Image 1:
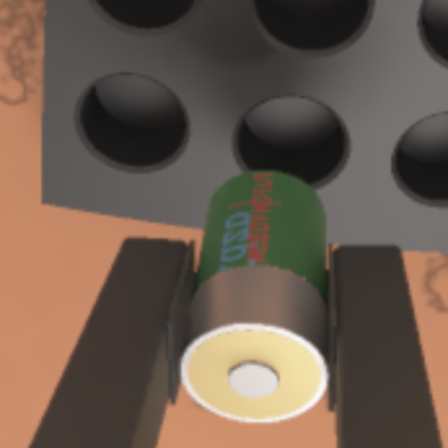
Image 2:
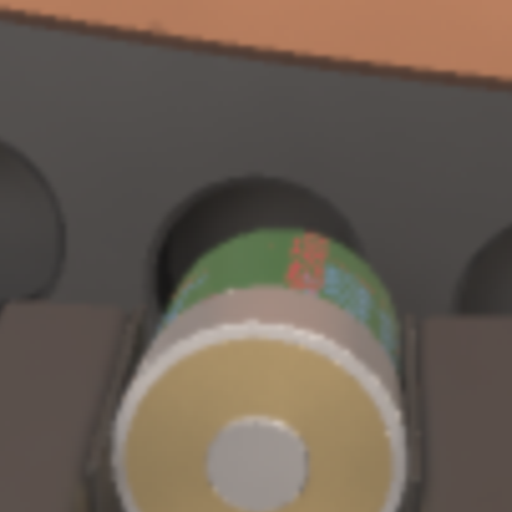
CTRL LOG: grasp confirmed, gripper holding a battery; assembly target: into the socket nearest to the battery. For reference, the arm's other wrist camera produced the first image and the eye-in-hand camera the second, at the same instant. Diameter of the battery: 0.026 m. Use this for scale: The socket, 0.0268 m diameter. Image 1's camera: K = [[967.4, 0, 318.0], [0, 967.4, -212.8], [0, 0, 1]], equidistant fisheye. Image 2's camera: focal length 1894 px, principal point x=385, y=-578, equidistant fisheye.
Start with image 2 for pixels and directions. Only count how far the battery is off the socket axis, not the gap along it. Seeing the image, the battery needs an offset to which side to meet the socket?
The left
